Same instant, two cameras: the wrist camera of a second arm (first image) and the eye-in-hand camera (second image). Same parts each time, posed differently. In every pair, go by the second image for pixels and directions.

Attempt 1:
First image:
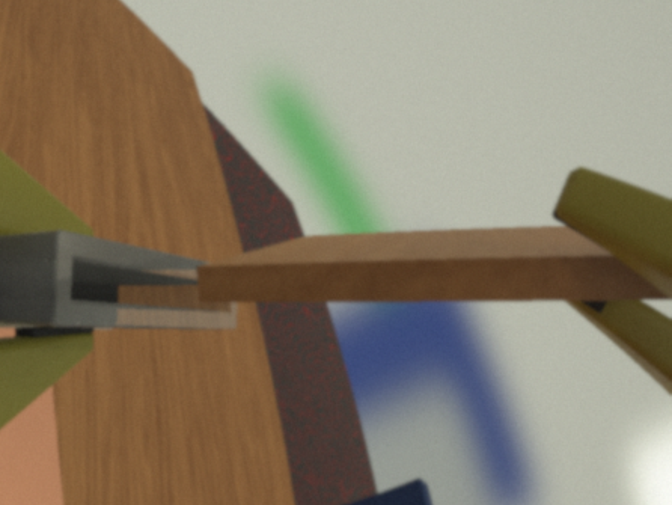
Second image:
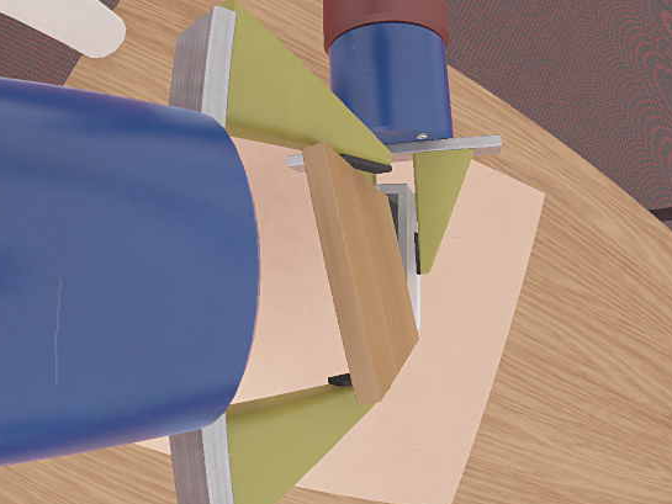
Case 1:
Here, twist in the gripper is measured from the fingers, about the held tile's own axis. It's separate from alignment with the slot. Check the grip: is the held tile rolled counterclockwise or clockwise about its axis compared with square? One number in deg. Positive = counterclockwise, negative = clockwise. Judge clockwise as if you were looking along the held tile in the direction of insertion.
13

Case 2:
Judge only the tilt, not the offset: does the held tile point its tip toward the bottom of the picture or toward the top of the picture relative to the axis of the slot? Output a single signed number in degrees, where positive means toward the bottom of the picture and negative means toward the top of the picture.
-1

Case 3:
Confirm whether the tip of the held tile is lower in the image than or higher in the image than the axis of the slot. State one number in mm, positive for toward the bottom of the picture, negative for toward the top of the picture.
4.1

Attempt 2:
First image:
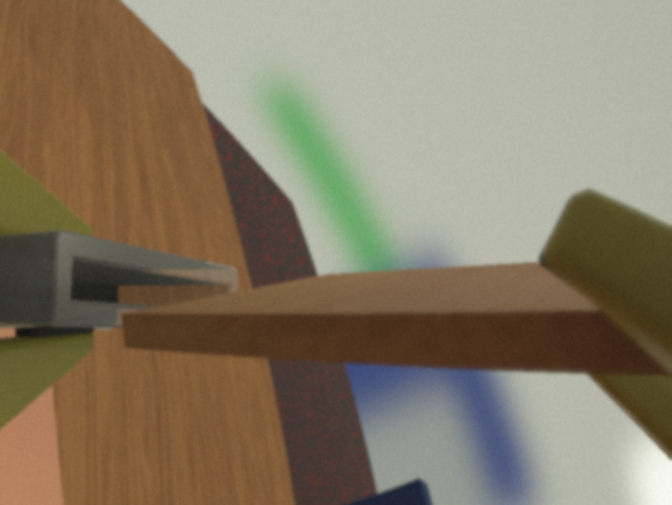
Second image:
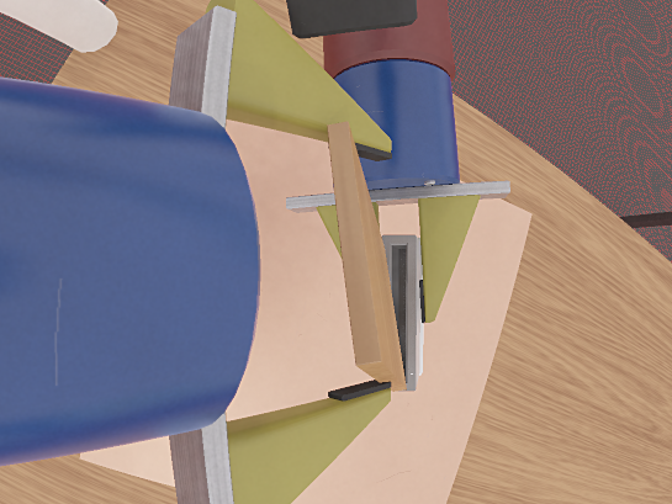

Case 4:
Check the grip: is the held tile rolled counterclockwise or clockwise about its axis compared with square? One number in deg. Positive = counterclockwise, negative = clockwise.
10

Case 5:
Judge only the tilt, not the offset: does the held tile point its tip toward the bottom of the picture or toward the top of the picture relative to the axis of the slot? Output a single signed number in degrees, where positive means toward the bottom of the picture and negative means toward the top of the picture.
18

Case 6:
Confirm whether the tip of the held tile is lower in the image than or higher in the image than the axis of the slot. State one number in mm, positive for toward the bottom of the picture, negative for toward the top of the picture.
-0.1

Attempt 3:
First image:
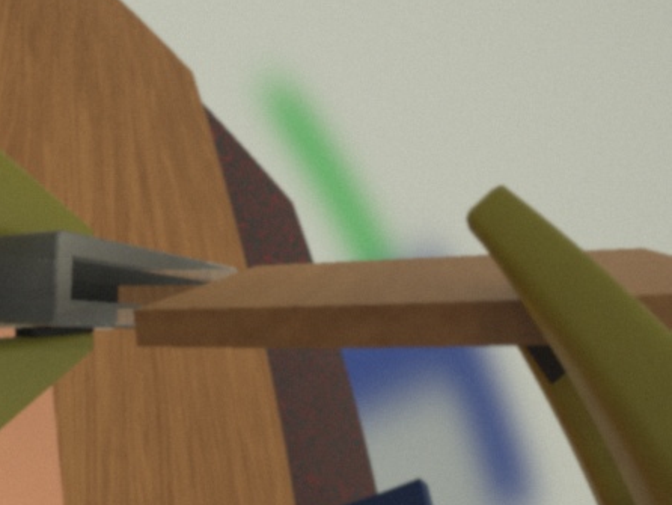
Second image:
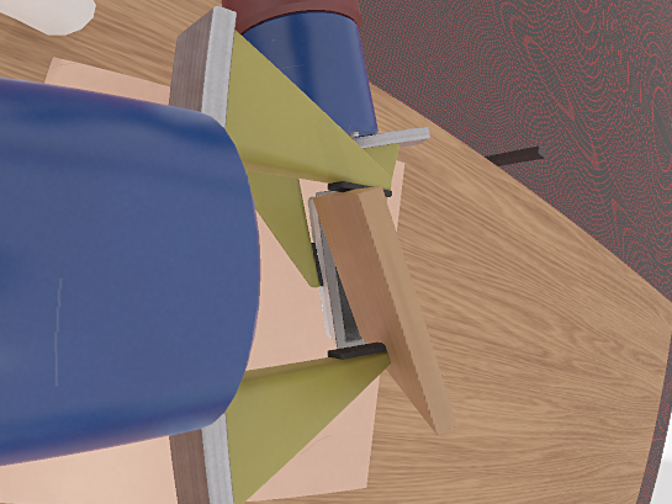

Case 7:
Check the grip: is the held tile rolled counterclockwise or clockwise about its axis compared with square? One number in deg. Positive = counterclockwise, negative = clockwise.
20

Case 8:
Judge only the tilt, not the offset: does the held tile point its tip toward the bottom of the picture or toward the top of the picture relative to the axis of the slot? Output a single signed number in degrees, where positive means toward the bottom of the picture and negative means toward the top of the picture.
-4

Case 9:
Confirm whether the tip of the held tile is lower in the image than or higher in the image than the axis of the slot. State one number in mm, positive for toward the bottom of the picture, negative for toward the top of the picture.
-2.9

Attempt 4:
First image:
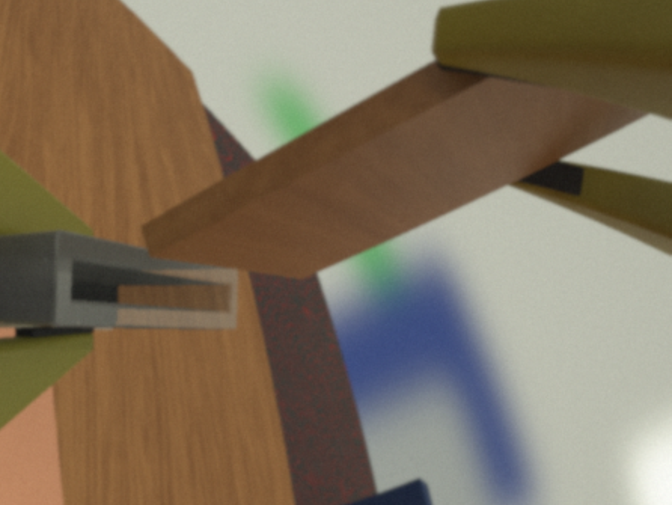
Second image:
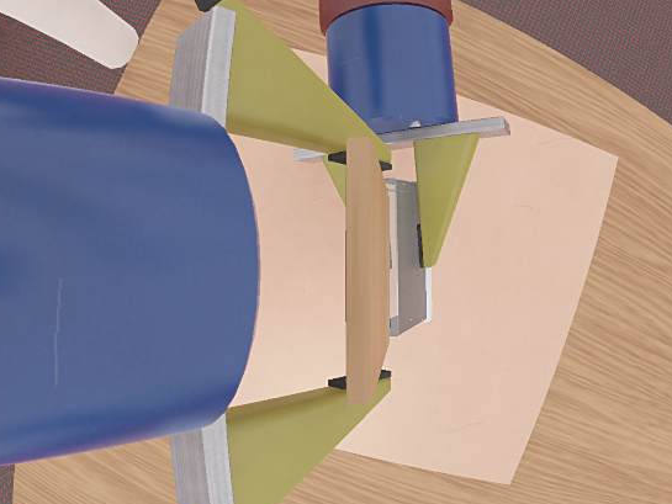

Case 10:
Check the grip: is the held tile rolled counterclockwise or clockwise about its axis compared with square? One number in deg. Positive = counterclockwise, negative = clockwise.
0

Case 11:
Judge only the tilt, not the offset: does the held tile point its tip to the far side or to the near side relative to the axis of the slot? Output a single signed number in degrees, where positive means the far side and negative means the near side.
21

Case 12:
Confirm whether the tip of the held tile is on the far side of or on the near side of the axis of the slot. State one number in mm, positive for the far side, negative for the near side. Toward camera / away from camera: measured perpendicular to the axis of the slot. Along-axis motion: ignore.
-5.9
